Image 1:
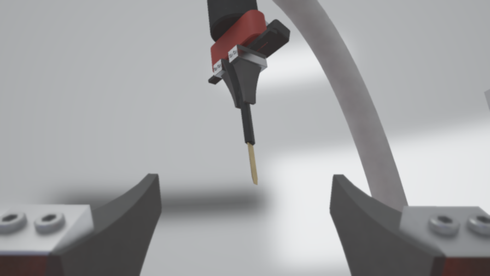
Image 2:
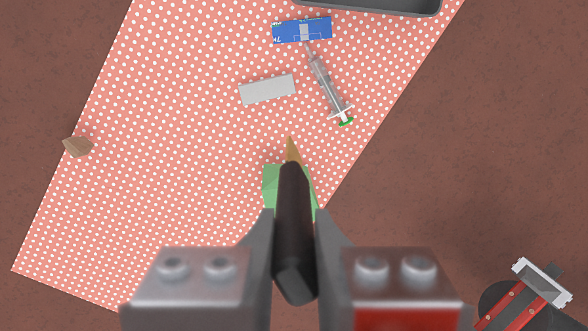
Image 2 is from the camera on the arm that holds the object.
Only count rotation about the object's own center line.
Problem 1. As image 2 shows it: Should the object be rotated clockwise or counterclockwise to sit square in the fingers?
clockwise
